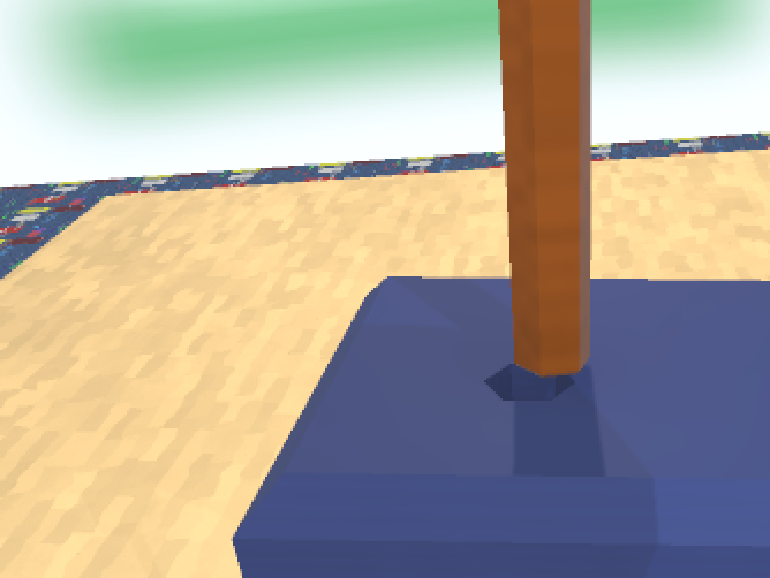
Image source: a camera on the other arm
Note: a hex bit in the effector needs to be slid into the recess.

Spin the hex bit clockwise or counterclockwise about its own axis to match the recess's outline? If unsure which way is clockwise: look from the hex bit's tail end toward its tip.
clockwise

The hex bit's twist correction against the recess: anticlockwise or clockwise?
The twist correction is clockwise.

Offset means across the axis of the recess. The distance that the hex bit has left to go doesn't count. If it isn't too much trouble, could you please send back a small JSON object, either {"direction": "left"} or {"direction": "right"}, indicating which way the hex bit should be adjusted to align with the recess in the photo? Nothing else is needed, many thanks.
{"direction": "left"}

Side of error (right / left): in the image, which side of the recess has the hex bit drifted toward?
Right

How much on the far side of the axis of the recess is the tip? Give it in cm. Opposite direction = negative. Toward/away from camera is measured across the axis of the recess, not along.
0.1

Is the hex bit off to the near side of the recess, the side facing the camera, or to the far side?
far

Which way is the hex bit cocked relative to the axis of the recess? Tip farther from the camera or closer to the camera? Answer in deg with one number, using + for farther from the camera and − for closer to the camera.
-1

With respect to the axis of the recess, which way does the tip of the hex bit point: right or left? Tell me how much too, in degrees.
0°
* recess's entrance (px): (529, 381)
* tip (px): (552, 363)
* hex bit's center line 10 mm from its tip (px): (547, 115)
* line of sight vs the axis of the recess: 63°

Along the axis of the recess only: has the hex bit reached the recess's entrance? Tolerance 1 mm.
yes
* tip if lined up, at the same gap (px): (529, 377)
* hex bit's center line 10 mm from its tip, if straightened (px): (546, 117)
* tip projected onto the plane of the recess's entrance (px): (553, 367)
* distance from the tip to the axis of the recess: 0.2 cm
